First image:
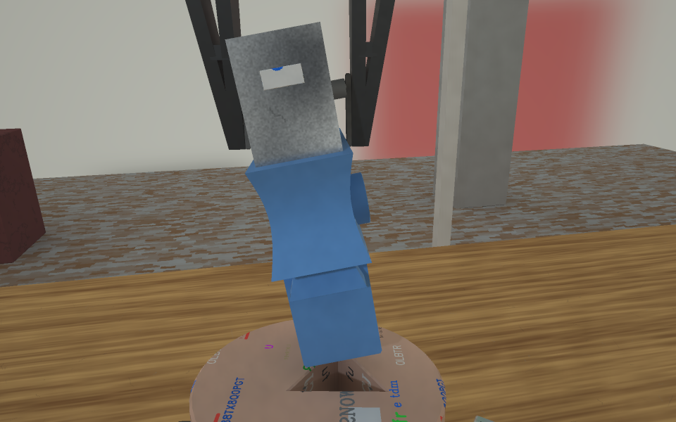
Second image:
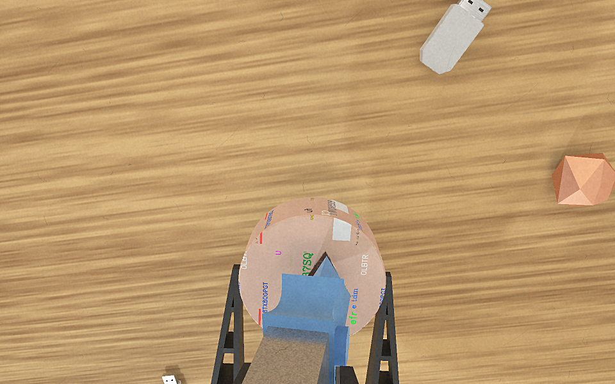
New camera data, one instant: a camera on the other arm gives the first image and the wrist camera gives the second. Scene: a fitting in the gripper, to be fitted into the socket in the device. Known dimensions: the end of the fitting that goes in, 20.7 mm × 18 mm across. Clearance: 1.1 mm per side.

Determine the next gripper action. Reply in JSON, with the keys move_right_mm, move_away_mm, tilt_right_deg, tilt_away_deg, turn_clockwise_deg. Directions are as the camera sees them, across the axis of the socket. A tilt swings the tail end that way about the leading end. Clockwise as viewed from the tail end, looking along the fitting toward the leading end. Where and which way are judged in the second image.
{"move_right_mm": -1.5, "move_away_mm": 3.4, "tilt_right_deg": 10, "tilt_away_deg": -1, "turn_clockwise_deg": 4}
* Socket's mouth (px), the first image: (337, 373)
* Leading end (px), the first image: (342, 347)
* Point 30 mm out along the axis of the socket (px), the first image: (338, 270)
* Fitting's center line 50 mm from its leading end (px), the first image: (306, 172)
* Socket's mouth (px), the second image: (323, 280)
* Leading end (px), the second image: (326, 279)
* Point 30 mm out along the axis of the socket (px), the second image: (325, 321)
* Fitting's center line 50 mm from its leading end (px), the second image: (303, 360)
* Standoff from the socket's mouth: 0.55 cm
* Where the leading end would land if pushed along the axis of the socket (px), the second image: (326, 273)
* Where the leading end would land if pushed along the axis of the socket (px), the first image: (341, 365)
